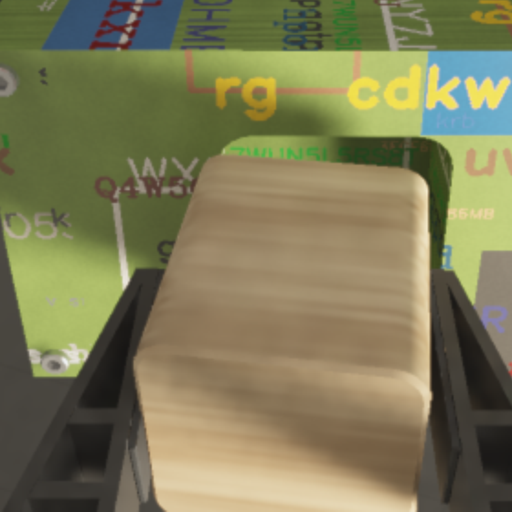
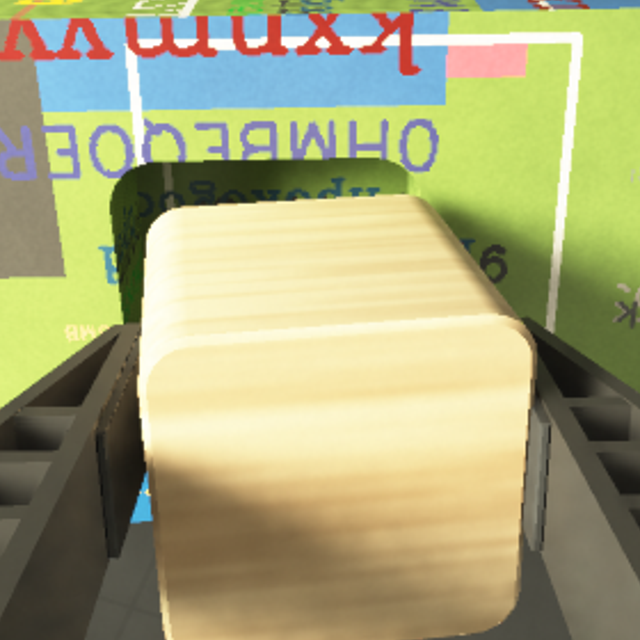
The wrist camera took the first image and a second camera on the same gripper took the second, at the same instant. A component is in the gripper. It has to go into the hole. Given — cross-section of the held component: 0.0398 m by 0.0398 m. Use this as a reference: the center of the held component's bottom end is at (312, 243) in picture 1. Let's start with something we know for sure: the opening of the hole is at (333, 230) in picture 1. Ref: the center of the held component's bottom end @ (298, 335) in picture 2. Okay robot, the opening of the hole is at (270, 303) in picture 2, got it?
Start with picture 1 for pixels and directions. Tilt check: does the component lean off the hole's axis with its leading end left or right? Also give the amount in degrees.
Right, 7°
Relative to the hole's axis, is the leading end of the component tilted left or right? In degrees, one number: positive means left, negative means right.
-7
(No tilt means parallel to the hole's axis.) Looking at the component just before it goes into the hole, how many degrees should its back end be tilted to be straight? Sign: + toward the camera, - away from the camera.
+3°
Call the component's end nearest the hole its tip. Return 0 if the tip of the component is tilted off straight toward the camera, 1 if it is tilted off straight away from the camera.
0
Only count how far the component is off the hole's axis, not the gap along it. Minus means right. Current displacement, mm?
4 mm
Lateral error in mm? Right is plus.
-4 mm
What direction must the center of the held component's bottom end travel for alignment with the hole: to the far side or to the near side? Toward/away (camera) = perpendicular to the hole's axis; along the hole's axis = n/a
Far side
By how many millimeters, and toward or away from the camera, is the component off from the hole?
2 mm toward the camera.
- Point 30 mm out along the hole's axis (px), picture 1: (340, 352)
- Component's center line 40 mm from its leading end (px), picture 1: (281, 437)
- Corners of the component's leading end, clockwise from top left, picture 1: (204, 153), (425, 170), (409, 325), (215, 306)
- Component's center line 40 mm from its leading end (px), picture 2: (340, 488)
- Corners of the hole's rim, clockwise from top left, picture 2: (104, 162), (423, 156), (415, 427), (135, 432)
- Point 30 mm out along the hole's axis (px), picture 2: (261, 411)
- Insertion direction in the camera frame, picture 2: [-0.01, -0.47, 0.88]
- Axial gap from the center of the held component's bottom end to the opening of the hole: 6 mm
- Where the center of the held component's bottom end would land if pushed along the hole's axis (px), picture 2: (298, 315)
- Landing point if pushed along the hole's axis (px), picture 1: (311, 222)
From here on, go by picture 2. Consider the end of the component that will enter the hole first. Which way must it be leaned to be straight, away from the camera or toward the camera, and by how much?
Toward the camera, 4°
